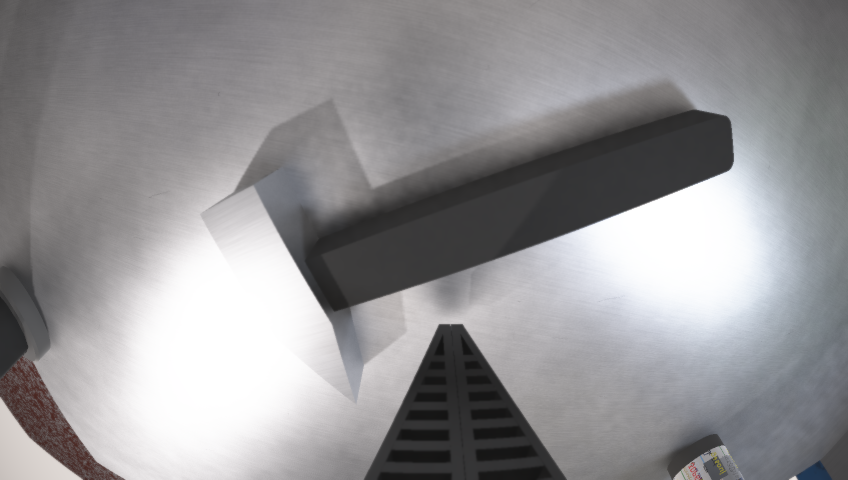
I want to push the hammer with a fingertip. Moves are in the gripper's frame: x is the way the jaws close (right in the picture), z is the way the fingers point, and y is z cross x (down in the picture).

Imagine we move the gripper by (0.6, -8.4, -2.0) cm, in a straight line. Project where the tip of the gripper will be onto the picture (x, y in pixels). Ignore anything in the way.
(491, 118)

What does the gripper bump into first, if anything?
Nothing

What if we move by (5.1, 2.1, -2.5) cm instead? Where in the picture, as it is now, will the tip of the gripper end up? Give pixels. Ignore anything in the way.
(576, 413)

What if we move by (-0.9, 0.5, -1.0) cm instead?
(427, 365)
